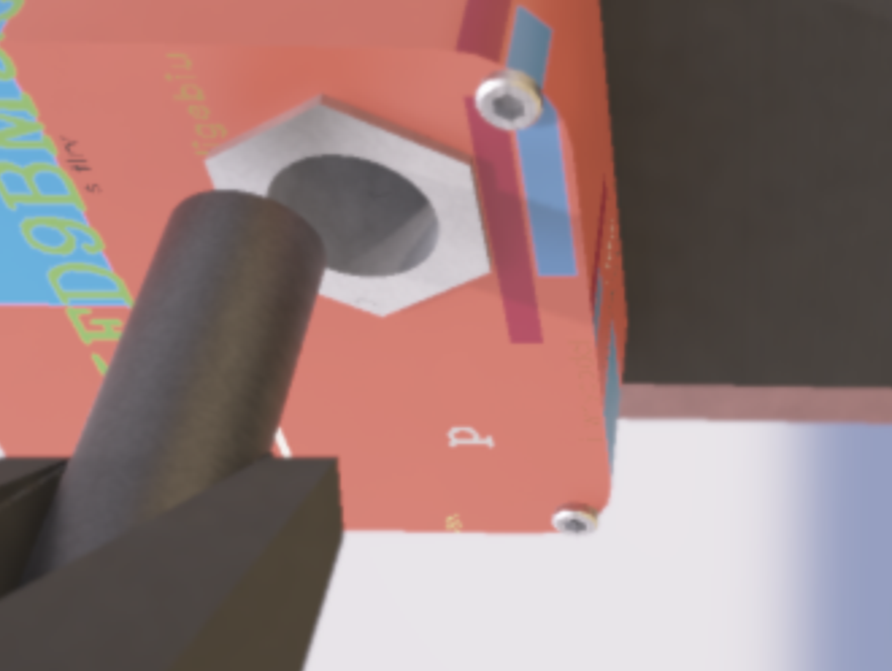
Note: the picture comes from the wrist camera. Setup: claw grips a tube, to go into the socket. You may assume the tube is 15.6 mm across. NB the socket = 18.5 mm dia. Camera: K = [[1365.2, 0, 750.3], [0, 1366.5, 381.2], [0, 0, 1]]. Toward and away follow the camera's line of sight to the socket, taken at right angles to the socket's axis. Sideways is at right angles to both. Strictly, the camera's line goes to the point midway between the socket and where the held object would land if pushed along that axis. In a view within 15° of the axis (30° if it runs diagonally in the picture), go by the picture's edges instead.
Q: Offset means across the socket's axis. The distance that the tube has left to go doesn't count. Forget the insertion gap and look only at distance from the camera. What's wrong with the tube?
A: Too close to the camera.

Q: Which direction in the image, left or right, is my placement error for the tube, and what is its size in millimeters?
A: Left, 9 mm

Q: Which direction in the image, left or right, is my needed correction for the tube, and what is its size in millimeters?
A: Right, 9 mm

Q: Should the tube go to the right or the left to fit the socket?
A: It should go to the right.
